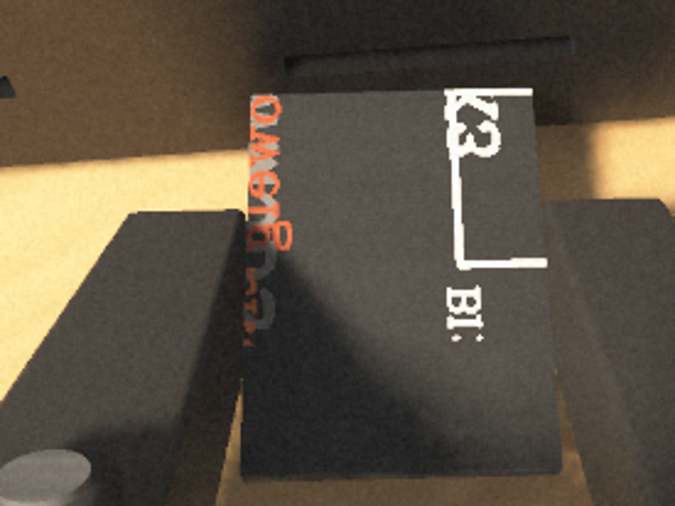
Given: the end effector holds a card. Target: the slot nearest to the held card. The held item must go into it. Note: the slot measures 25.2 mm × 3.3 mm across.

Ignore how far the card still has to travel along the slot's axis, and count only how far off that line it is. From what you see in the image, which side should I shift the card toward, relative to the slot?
The right

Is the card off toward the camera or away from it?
away

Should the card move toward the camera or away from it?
toward

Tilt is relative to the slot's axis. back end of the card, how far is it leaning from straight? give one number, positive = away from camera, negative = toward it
+5°

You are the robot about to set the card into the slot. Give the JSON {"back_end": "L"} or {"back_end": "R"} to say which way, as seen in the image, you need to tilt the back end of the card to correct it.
{"back_end": "R"}
